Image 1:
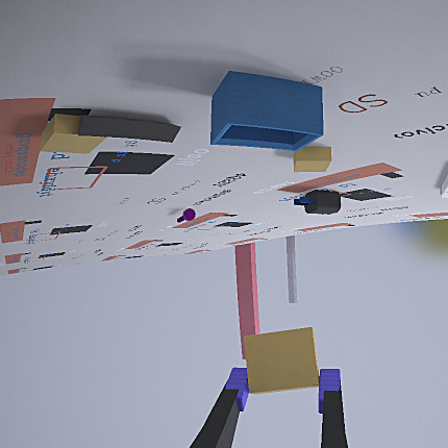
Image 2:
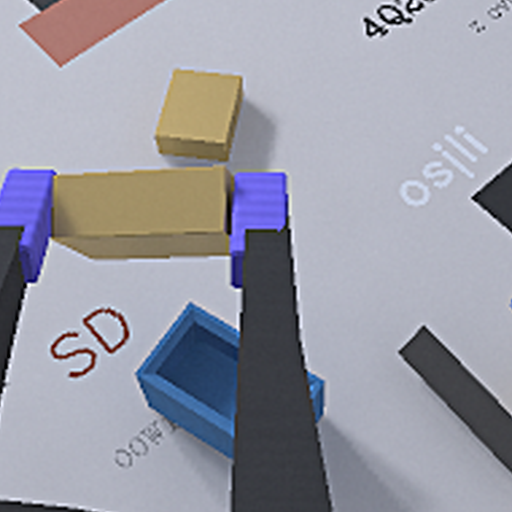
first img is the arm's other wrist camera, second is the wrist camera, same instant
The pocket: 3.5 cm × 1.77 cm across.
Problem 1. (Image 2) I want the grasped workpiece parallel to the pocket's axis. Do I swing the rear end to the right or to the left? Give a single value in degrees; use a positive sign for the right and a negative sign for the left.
9.9

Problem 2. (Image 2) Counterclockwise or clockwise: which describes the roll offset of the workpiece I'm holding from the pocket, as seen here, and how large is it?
Counterclockwise, 32.7°.

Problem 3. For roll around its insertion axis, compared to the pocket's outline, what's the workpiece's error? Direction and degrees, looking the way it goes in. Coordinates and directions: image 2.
Counterclockwise 32.7°

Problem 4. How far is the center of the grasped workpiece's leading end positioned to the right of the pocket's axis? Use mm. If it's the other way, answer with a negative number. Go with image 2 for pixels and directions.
-5

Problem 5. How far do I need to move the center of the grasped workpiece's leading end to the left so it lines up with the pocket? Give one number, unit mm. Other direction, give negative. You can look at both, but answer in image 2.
-5

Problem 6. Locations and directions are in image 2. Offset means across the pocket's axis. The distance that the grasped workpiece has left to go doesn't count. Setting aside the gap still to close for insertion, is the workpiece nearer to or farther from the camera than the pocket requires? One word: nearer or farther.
nearer

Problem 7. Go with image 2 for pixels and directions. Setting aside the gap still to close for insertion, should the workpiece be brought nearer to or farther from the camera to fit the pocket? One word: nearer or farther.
farther

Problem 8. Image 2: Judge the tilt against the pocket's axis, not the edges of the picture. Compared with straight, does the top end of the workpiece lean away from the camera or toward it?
toward

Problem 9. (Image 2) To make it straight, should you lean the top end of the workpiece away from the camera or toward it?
away

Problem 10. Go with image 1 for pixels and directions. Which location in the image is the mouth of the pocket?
(266, 138)

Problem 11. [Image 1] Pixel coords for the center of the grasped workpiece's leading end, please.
(279, 333)

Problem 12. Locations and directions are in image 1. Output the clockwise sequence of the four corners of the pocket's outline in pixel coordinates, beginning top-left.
(233, 127), (312, 136), (293, 148), (220, 142)

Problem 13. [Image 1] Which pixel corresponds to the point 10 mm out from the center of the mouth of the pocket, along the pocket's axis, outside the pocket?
(266, 159)

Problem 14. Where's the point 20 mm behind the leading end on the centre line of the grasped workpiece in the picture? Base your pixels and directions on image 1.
(284, 382)

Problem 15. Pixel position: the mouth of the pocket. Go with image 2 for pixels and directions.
(229, 377)

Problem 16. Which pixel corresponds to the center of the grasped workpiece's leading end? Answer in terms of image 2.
(170, 229)

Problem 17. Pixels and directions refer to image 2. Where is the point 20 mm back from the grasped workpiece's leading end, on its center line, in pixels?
(141, 206)

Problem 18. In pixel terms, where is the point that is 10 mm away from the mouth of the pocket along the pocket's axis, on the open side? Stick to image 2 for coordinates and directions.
(226, 362)

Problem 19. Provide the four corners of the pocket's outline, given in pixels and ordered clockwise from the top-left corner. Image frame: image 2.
(193, 318), (306, 384), (267, 440), (153, 370)

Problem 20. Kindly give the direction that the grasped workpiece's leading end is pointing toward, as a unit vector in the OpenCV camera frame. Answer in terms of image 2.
[0.13, 0.21, 0.97]

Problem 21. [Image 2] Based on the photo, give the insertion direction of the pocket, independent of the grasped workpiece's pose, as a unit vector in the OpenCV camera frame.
[0.04, 0.55, 0.84]

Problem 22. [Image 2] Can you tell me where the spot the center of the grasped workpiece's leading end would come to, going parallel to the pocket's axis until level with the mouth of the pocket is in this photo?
(213, 400)

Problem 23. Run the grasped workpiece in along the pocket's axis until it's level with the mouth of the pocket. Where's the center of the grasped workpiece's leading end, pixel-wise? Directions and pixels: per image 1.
(272, 132)

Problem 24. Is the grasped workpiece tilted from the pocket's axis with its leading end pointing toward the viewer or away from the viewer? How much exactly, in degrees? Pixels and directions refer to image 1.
Away, 21.3°

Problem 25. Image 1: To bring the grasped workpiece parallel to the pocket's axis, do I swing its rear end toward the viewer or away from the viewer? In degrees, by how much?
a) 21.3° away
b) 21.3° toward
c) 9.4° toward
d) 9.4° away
a

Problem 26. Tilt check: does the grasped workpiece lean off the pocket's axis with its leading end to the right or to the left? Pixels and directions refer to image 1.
Left

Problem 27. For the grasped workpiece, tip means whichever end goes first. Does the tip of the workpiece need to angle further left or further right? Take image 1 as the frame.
Further right
